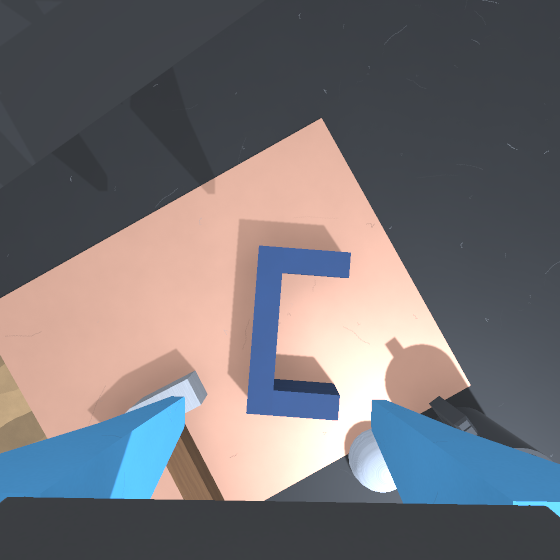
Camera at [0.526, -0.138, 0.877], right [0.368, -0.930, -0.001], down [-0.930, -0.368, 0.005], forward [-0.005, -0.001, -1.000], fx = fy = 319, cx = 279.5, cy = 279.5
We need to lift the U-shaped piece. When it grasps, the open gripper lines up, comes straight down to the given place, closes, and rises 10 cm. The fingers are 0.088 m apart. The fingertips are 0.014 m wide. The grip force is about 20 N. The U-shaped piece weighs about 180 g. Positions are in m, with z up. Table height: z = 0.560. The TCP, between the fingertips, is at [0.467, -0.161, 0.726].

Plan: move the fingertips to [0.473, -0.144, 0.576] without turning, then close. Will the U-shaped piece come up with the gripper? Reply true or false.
true

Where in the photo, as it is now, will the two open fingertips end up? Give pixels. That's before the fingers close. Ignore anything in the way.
[218, 332] and [311, 334]

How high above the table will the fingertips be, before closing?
0.016 m

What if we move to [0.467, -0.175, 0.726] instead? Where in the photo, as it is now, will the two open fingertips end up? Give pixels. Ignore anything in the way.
[214, 421] and [399, 424]

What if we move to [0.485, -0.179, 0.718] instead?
[236, 384] and [413, 387]

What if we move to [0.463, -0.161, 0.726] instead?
[181, 419] and [367, 422]

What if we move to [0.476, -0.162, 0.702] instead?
[206, 377] and [366, 380]
